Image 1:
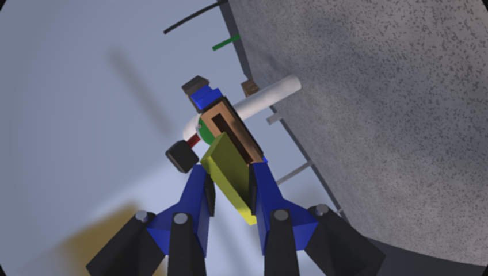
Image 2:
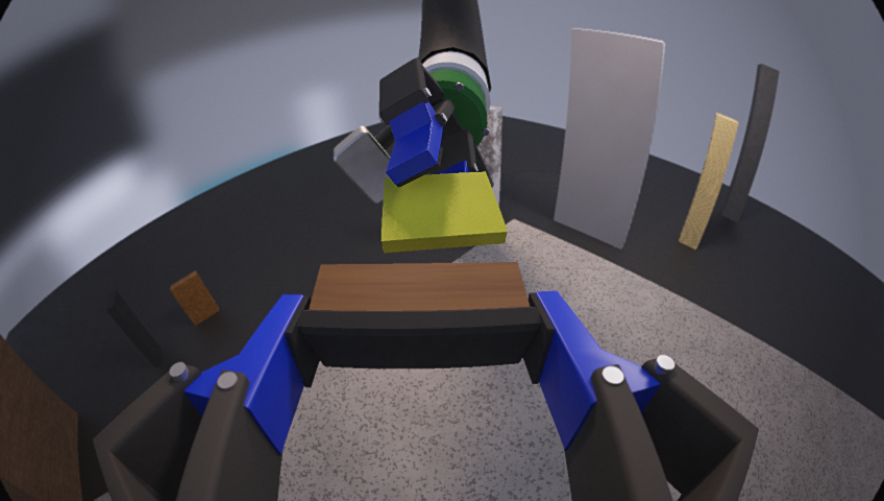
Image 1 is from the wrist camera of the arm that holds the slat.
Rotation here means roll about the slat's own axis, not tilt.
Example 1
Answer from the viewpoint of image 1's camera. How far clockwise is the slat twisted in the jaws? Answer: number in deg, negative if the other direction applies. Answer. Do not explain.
-30

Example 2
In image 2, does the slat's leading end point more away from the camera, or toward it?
toward

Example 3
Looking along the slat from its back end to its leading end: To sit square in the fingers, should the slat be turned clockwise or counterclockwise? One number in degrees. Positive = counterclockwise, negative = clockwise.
-30

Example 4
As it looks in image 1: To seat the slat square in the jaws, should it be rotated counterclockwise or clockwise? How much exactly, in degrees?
clockwise, 30°
